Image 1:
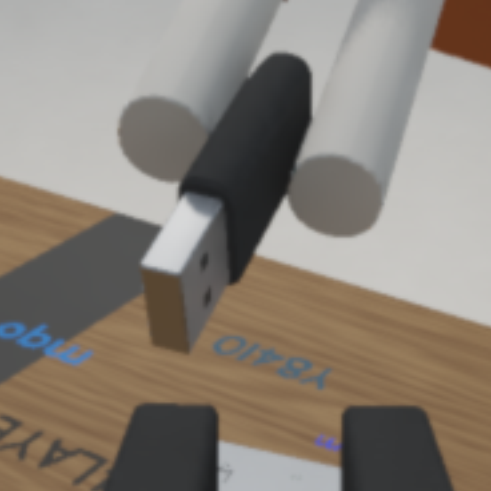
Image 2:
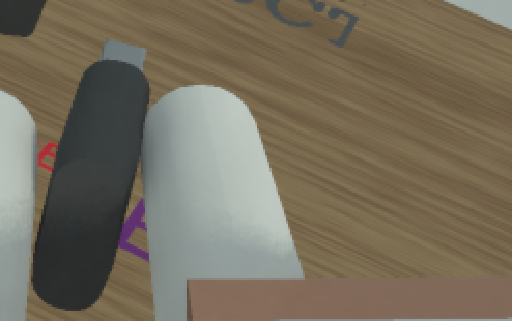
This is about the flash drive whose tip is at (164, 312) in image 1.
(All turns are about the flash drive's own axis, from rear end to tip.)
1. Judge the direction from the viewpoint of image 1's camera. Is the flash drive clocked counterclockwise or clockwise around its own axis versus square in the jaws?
Counterclockwise
